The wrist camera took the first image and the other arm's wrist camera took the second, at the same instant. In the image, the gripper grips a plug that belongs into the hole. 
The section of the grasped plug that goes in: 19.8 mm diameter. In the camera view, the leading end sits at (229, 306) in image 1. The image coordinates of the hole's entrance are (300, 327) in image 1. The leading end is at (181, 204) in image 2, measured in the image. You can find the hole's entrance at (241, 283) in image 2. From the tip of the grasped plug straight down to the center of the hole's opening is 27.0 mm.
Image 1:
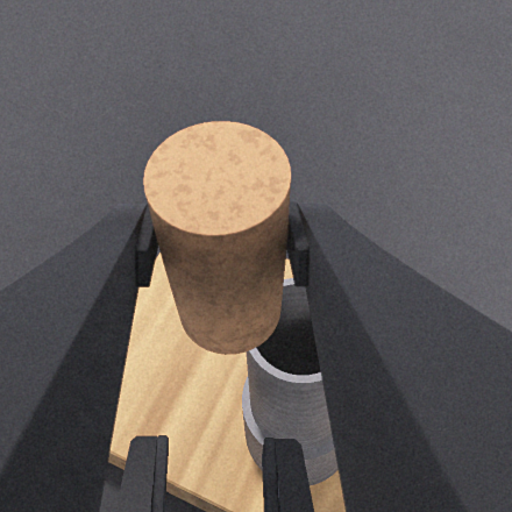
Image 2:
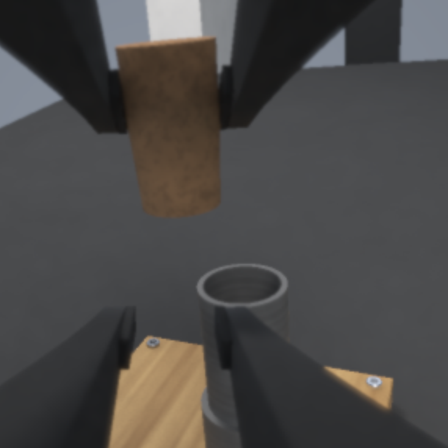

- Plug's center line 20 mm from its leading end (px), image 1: (223, 239)
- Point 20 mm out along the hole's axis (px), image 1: (301, 277)
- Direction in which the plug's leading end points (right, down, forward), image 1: [0.05, 0.73, 0.69]
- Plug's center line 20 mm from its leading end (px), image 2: (173, 117)
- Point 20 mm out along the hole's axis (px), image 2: (237, 212)
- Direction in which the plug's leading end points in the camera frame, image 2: [0.09, 0.94, 0.33]
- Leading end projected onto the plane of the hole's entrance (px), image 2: (192, 307)
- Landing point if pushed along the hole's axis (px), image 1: (237, 373)
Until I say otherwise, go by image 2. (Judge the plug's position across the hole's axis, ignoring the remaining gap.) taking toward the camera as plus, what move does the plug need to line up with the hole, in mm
-10.0 mm
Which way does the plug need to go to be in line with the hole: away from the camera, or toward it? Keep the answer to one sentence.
It needs to go away from the camera.
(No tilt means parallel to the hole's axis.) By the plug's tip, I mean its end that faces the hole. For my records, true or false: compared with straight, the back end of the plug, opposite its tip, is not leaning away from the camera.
False
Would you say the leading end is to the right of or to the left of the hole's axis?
Left
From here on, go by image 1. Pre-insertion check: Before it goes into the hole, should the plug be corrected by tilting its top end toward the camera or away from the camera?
Its top end should be tilted 2° toward the camera.
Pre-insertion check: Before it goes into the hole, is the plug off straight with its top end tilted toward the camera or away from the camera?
Its top end is tilted 2° away from the camera.
